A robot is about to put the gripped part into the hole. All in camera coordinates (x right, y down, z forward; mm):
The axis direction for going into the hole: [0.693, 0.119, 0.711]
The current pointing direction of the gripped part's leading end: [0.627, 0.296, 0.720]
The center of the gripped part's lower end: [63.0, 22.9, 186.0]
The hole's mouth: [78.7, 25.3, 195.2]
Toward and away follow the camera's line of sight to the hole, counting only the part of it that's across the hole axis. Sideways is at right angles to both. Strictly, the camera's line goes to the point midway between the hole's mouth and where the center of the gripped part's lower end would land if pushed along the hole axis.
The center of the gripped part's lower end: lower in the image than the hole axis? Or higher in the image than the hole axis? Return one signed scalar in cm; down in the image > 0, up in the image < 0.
-0.04
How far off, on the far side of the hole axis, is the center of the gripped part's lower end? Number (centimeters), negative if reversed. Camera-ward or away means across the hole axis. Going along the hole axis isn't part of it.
0.48
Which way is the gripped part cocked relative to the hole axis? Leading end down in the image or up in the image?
down
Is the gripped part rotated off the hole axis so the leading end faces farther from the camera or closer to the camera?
farther
